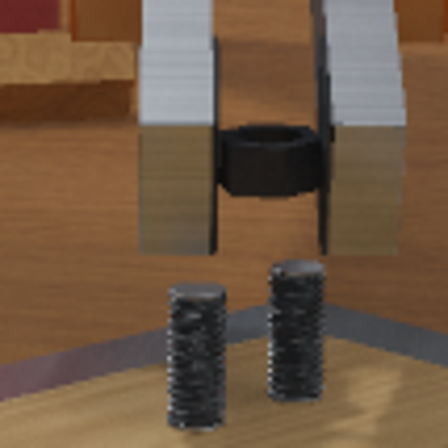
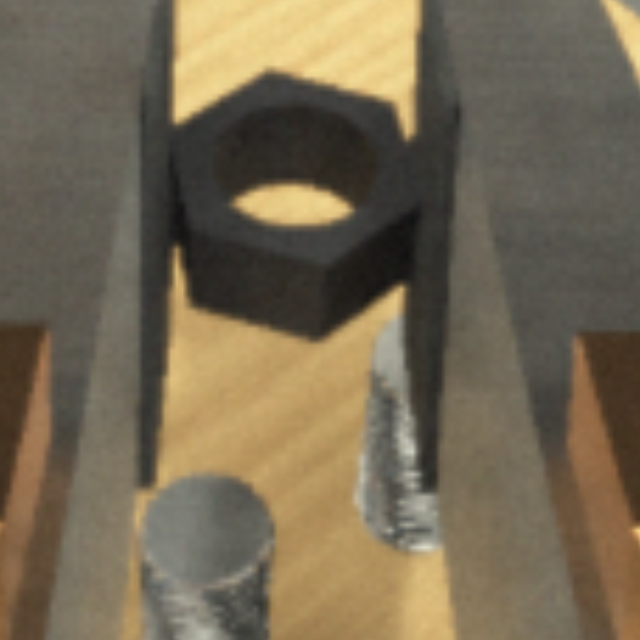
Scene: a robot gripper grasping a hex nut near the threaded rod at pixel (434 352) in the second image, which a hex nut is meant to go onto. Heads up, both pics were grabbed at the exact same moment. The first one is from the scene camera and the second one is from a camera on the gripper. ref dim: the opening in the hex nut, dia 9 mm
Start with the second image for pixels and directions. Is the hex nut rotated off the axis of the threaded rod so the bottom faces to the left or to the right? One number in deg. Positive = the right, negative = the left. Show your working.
Bottom at (290, 245)
10 mm back along its center line: (298, 121)
If it were straight, that would be at (296, 129)
The difference has a component of 1.7 px to the right
At about 18.93 px/mm, that's 1.7 / 18.93 = 0.1 mm
Its top leans asin(0.1 / 10) = 1° that way, so its bottom points to the left
So: -1
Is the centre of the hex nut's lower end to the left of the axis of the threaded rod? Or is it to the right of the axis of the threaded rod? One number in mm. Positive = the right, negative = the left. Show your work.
Bottom at (290, 245), threaded rod at (434, 352)
Gap along the axis ≈ 13.2 mm
Pushed straight on, it lands at (284, 377)
Its miss has a component of 146.9 px to the left
Scale that way ≈ 16.27 px/mm
Offset = 146.9 / 16.27 = 9.0 mm
So: -9.0
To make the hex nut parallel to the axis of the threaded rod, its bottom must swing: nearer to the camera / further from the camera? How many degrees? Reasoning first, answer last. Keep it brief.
Bottom at (290, 245)
10 mm back along its center line: (298, 121)
If it were straight, that would be at (296, 129)
The difference has a component of 8.2 px further from the camera
At about 14.33 px/mm, that's 8.2 / 14.33 = 0.6 mm
Its top leans asin(0.6 / 10) = 3° that way, so its bottom points nearer to the camera
So: further, 3°
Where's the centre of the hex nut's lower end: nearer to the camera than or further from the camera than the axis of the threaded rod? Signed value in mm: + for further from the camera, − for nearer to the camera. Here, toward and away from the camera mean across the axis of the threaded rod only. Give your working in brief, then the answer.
The second image: bottom at (290, 245), threaded rod at (434, 352)
The first image: bottom at (269, 185), threaded rod at (197, 288)
Let g be the gap along the axis, d the offset away from the second image's camera, and s the offset to the right in the second image
s ≈ -9.0 mm
In the second image it looks 4.9 mm out along the axis: 0.57 g + 0.82 d + 0.05 s = 4.9
In the first image it looks 13.4 mm out along the axis: 0.97 g - 0.24 d + 0.02 s = 13.4
Solving: g = 13.3 mm, d = -2.7 mm
So: -2.7
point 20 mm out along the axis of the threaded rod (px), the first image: (199, 137)
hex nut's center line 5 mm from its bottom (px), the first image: (269, 148)
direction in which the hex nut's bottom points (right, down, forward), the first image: [-0.01, 0.99, 0.13]
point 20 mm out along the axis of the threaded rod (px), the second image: (463, 144)
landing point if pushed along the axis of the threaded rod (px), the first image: (267, 284)
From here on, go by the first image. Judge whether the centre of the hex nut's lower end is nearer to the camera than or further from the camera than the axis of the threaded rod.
further
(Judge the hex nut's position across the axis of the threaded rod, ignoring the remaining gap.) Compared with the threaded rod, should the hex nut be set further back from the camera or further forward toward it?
Further forward
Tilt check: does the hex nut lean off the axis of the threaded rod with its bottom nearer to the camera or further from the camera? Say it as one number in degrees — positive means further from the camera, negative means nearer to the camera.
3
